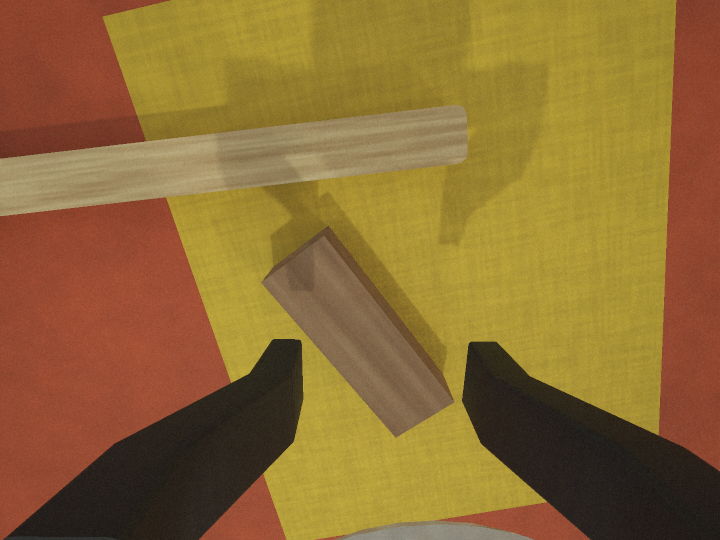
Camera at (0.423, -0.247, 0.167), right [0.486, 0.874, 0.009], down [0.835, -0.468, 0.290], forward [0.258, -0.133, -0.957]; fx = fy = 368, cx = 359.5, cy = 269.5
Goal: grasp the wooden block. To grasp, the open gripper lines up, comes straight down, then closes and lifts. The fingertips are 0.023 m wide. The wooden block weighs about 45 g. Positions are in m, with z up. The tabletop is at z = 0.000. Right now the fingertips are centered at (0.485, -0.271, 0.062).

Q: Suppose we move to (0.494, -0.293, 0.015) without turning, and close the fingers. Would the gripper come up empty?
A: Yes

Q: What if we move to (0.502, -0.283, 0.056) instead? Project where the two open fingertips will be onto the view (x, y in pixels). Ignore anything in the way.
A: (302, 412) and (450, 413)
